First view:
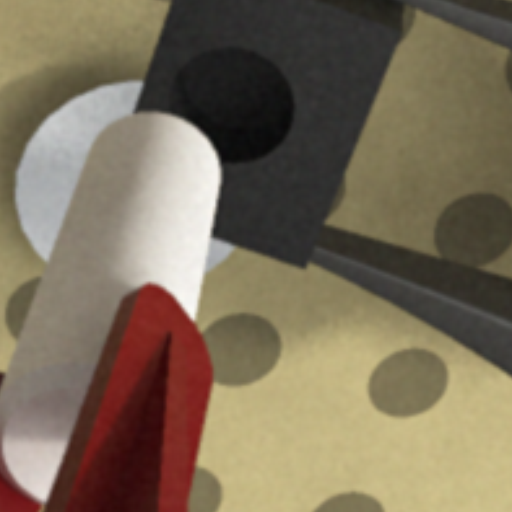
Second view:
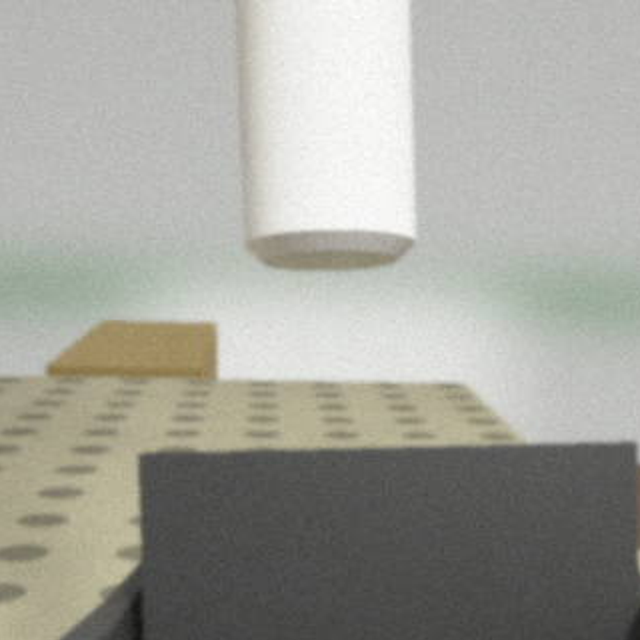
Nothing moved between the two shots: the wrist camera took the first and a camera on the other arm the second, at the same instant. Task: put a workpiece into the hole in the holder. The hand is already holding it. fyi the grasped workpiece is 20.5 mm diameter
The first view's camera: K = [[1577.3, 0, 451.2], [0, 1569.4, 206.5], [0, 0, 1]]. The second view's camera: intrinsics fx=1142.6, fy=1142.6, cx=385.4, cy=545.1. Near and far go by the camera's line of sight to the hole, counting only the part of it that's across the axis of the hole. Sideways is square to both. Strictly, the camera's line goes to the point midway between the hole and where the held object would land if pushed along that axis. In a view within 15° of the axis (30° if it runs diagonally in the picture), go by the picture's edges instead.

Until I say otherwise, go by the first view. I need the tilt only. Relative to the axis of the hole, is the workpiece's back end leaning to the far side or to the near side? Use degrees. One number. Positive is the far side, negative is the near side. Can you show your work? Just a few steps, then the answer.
Leading end at (154, 167)
30 mm back along its center line: (129, 257)
If it were straight, that would be at (121, 253)
The difference has a component of 1.5 px to the far side
At about 6.34 px/mm, that's 1.5 / 6.34 = 0.2 mm
Its back end leans asin(0.2 / 30) = 0° that way
So: 0
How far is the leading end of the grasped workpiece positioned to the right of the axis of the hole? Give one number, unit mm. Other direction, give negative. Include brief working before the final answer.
Leading end at (154, 167), hole at (231, 106)
Gap along the axis ≈ 23.5 mm
Pushed straight in, it lands at (175, 113)
Its miss has a component of 50.9 px left
Scale that way ≈ 5.99 px/mm
Offset = 50.9 / 5.99 = 8.5 mm
So: -8.5
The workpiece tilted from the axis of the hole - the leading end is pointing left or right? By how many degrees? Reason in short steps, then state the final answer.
Leading end at (154, 167)
30 mm back along its center line: (129, 257)
If it were straight, that would be at (121, 253)
The difference has a component of 9.2 px right
At about 7.33 px/mm, that's 9.2 / 7.33 = 1.3 mm
Its back end leans asin(1.3 / 30) = 2° that way, so its leading end points left
So: left, 2°
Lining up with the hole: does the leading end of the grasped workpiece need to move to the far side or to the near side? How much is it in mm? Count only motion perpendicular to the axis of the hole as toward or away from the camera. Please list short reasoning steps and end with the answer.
The first view: leading end at (154, 167), hole at (231, 106)
The second view: leading end at (330, 261), hole at (381, 453)
Let g be the gap along the axis, d the offset away from the first view's camera, and s the offset to the right in the first view
s ≈ -8.5 mm
In the first view it looks 12.7 mm out along the axis: 0.38 g + 0.93 d + 0.04 s = 12.7
In the second view it looks 23.2 mm out along the axis: 1.0 g + 0.03 s = 23.2
Solving: g = 23.5 mm, d = 4.4 mm
So: near side, 4.4 mm
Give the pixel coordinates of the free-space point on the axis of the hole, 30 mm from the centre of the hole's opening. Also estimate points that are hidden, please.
(210, 177)
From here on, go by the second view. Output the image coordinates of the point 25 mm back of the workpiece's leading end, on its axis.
(323, 46)
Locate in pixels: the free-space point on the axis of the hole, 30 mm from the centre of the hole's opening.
(374, 188)
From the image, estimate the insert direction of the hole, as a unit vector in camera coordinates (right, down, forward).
[0.03, 1.00, 0.05]
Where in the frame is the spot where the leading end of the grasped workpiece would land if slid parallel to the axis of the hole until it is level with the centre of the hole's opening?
(336, 456)
